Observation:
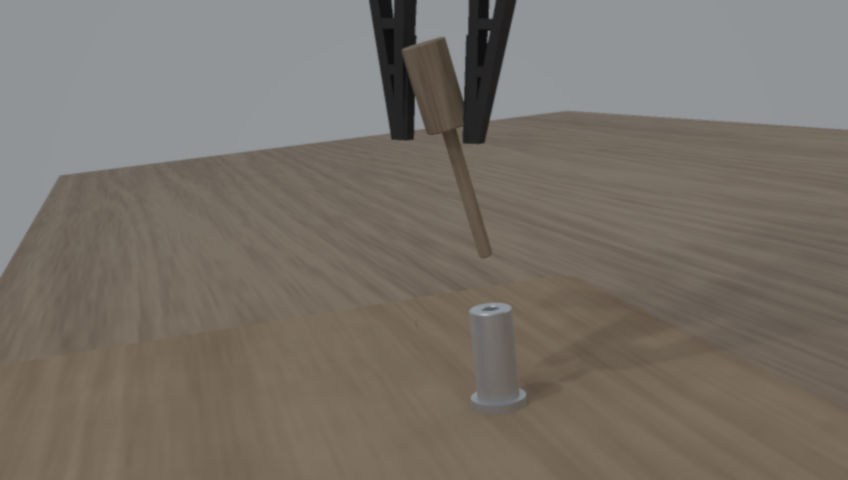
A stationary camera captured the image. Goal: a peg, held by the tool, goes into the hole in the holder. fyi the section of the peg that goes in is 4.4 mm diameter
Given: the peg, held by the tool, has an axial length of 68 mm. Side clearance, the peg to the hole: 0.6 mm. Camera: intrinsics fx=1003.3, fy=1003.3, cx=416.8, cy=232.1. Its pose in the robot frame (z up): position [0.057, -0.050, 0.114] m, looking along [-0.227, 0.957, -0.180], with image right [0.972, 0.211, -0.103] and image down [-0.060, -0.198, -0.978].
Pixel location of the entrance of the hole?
(490, 308)
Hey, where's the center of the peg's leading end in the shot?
(486, 256)
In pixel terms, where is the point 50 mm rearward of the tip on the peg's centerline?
(440, 101)
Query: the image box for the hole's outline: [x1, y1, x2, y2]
[481, 305, 499, 310]
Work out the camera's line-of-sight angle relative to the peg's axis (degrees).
75.1°
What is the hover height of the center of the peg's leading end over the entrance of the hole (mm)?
16.6 mm
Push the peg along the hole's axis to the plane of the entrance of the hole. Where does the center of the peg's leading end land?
(491, 308)
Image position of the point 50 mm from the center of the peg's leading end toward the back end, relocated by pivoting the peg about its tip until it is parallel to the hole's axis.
(471, 94)
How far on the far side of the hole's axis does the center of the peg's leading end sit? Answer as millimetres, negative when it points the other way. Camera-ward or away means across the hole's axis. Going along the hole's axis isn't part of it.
0.1
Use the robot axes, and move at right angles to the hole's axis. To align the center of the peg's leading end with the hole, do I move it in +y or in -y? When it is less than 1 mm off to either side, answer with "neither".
neither
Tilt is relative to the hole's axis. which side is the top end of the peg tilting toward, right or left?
left
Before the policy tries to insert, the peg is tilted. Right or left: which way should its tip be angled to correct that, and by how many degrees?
Left, 10.8 degrees
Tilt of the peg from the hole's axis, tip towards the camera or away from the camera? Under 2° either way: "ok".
Away
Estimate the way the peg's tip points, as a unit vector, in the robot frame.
[0.18, 0.08, -0.98]
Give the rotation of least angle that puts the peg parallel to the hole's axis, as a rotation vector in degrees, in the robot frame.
[-5, 10, 0]
